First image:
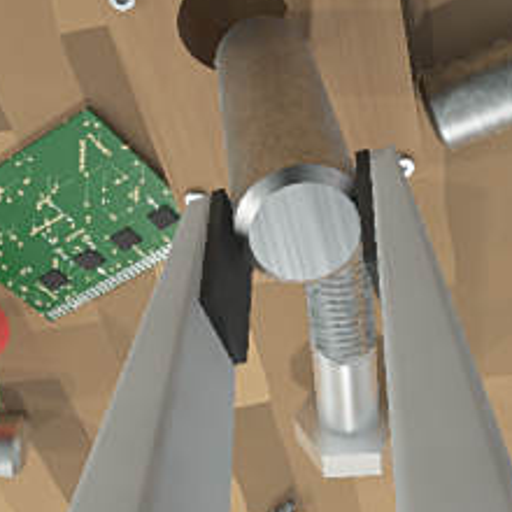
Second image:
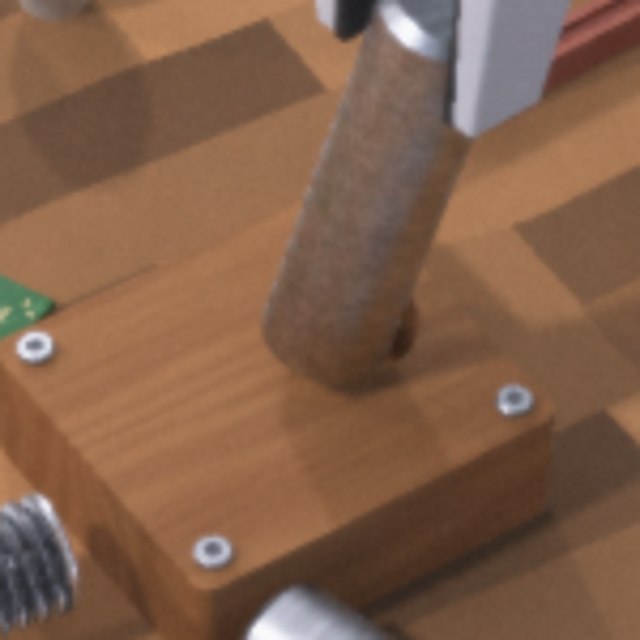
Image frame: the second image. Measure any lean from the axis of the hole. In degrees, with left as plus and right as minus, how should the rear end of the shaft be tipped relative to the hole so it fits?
+13.4°

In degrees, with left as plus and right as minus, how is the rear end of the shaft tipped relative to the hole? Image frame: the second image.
-13.4°

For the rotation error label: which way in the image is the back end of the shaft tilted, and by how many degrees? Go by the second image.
Right, 13.4°

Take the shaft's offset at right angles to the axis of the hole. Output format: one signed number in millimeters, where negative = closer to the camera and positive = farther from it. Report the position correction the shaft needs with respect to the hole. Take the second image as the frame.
8.2

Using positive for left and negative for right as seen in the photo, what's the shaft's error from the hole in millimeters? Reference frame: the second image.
+3.5 mm

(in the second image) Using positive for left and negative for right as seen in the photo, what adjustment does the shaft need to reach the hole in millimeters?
-3.5 mm
